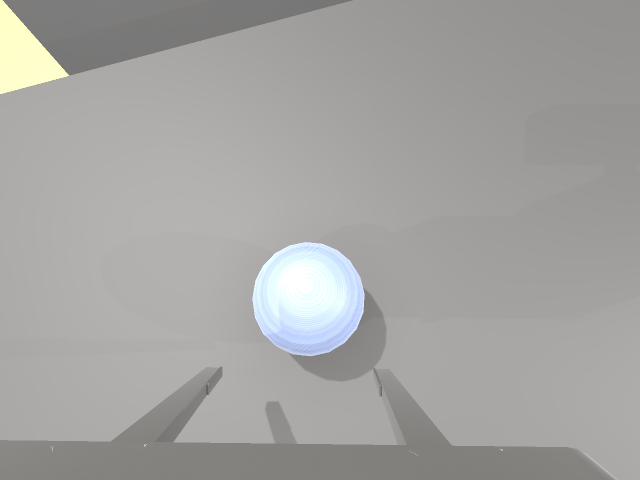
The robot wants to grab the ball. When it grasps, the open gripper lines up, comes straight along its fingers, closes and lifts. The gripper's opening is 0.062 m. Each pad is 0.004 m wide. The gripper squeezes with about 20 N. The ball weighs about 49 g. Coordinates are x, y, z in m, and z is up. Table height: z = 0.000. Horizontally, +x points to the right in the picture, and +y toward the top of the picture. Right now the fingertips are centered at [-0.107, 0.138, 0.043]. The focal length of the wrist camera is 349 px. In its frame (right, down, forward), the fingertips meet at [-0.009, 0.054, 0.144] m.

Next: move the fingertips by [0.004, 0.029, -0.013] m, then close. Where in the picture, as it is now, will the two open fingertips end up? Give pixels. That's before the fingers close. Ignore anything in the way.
[244, 306] and [374, 307]

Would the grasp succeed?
Yes

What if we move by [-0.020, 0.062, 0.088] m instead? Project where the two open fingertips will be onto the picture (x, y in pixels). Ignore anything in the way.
[60, 95] and [323, 94]

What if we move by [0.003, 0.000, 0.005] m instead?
[226, 371] and [382, 373]

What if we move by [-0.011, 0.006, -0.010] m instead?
[206, 357] and [345, 358]

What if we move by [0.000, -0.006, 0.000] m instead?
[221, 386] and [373, 387]

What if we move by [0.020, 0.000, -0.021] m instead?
[277, 370] and [409, 371]

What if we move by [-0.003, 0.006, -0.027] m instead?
[231, 357] and [358, 358]

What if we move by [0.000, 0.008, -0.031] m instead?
[240, 353] and [364, 354]
